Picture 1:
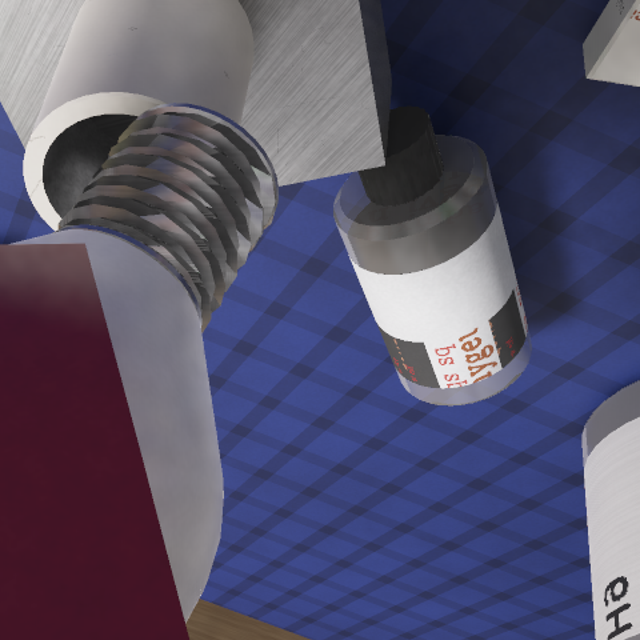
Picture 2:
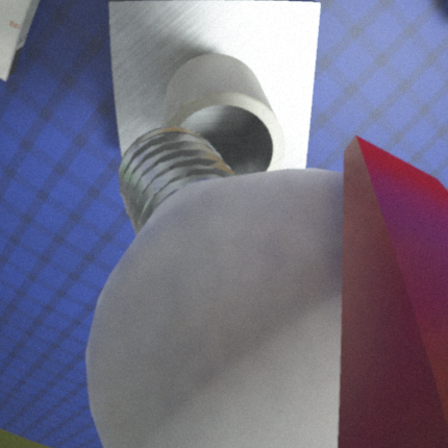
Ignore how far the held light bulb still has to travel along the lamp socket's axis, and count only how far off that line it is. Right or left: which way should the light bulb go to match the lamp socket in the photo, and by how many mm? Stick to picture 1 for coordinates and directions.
Left, 11.3 mm
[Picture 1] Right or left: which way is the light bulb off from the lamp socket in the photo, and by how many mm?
Right, 11.3 mm
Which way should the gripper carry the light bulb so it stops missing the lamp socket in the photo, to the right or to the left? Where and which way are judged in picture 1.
It should carry it to the left.
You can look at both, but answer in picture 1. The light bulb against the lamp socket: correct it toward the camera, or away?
away
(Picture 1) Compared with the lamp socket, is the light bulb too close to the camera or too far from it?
Too close
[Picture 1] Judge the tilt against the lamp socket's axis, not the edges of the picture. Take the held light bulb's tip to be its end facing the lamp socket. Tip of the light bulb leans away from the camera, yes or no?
No
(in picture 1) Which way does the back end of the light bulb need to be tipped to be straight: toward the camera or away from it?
The back end needs to be tipped toward the camera.
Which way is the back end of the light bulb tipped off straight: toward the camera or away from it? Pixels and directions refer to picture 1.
The back end is tipped away from the camera.
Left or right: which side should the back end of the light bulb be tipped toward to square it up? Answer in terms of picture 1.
Right
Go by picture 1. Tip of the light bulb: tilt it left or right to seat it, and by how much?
Left by 16.3°
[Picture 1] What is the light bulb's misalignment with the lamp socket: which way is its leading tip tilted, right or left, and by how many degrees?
Right, 16.3 degrees
